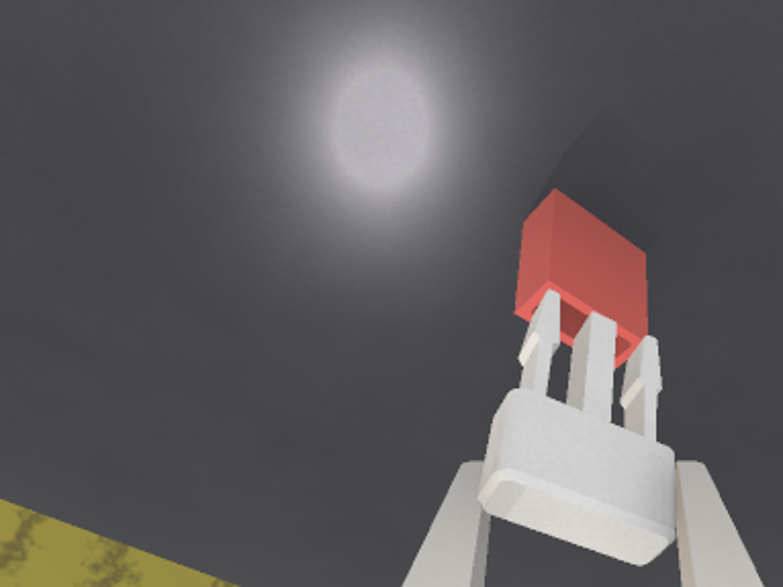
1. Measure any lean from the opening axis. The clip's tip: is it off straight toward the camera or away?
Away, by 7°.

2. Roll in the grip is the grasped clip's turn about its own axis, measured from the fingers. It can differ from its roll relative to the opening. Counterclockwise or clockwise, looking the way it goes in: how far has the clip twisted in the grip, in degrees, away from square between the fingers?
clockwise, 27 degrees

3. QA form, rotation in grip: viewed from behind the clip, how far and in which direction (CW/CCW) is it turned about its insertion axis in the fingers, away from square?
27° CW

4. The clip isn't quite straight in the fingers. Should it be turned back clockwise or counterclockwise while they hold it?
It should be turned back counterclockwise, 27 degrees.

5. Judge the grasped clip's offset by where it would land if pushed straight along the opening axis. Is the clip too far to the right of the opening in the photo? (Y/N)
Y

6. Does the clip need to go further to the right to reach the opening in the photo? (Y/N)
N

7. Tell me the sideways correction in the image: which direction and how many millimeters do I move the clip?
Left, 2.3 mm

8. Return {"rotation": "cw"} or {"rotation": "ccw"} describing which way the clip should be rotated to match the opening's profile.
{"rotation": "cw"}

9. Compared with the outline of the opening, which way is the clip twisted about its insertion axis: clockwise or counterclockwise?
It's twisted counterclockwise.

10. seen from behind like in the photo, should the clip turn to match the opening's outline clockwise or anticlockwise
clockwise

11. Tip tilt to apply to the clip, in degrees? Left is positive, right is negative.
+3°

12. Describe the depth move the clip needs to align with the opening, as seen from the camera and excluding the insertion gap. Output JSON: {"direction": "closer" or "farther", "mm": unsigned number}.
{"direction": "farther", "mm": 27.0}

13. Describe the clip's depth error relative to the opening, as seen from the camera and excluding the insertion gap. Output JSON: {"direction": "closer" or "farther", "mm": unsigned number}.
{"direction": "closer", "mm": 27.0}
